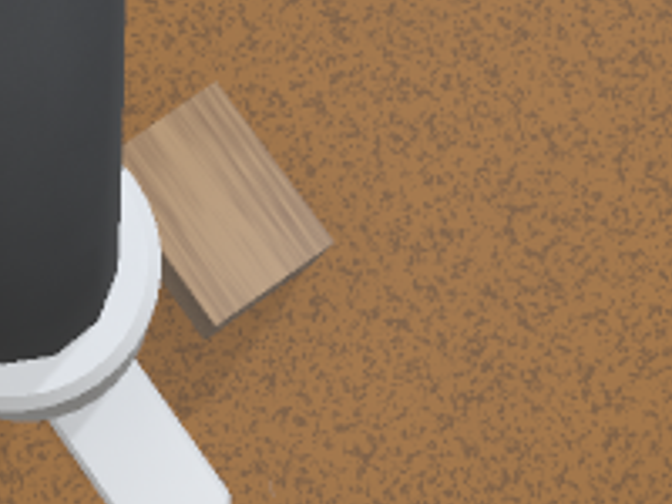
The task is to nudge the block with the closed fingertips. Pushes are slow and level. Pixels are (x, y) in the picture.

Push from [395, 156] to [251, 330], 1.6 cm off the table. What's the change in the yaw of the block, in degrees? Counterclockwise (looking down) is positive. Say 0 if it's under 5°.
-44

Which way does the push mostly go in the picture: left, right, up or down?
down
